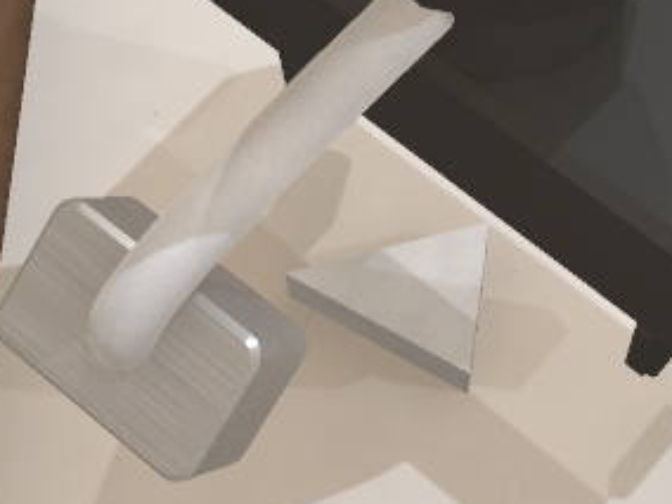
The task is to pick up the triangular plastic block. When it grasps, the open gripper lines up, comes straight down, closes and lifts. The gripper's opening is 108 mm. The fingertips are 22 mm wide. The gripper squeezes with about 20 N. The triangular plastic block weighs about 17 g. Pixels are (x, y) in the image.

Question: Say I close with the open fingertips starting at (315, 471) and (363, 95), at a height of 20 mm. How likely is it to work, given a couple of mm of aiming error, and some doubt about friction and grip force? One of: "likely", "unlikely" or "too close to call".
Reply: unlikely
